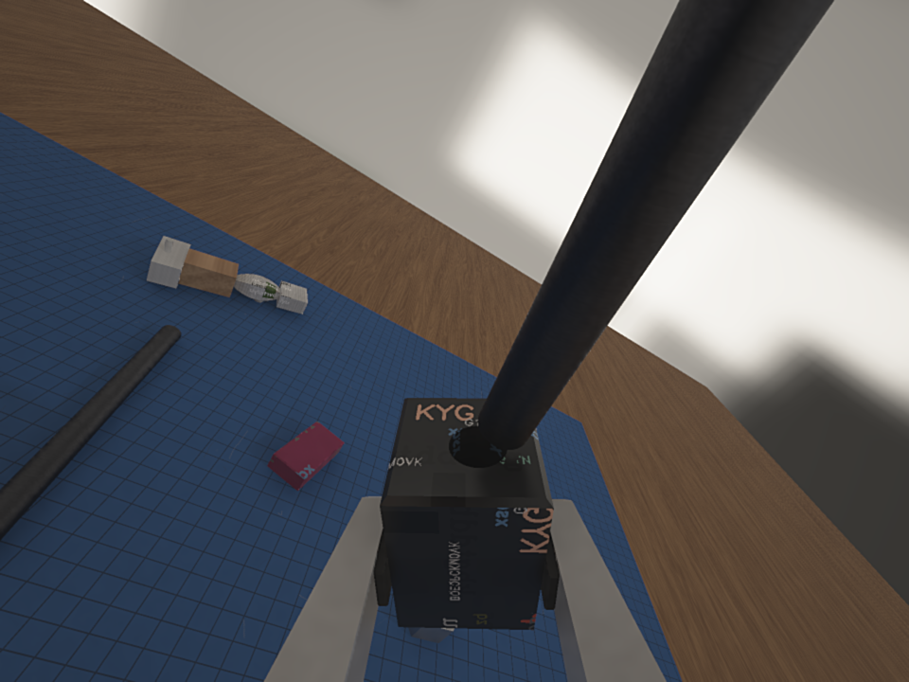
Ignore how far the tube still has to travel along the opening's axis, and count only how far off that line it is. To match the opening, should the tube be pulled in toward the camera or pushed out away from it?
Pushed out

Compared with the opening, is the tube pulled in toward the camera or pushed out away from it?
Pulled in

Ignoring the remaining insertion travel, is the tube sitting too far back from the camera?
No.

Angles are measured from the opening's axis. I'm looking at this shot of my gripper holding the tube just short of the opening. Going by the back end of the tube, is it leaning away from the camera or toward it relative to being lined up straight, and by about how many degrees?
Toward the camera, 15°

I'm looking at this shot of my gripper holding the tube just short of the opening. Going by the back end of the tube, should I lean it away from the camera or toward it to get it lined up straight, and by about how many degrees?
Away from the camera, 15°

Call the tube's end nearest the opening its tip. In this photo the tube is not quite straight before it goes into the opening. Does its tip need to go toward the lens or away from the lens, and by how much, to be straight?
Toward the lens, 15°

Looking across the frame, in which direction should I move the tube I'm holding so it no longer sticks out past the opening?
To the left.

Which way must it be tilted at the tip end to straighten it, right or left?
right
